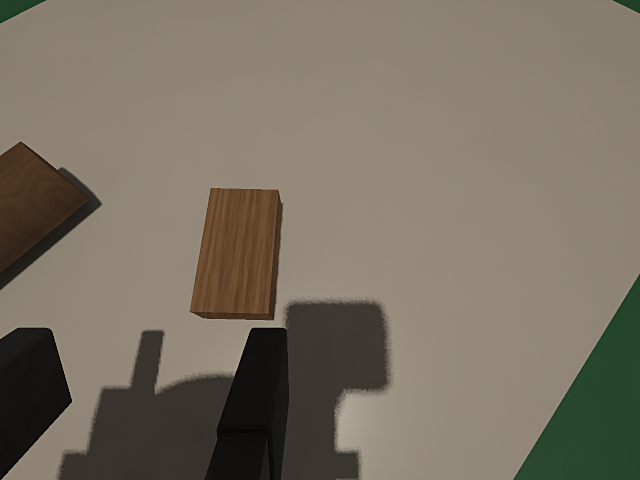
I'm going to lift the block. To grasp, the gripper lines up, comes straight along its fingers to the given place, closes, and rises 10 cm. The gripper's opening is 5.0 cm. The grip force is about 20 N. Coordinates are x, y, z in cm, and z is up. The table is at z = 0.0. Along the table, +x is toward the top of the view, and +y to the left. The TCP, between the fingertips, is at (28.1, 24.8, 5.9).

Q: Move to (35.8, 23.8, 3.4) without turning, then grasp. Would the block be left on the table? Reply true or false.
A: true

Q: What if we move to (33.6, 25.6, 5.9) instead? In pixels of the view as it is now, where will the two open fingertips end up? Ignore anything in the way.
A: (88, 187) and (241, 187)

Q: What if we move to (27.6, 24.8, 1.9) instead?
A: (136, 383) and (271, 382)

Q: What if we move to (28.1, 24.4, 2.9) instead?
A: (137, 368) and (279, 367)

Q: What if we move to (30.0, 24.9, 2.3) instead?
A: (139, 315) and (268, 315)

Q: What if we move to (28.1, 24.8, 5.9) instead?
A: (65, 366) and (253, 366)

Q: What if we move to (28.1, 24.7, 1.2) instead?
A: (150, 368) and (276, 368)

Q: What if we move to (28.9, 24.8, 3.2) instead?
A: (125, 342) and (268, 342)

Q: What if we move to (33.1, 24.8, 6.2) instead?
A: (103, 194) and (263, 194)
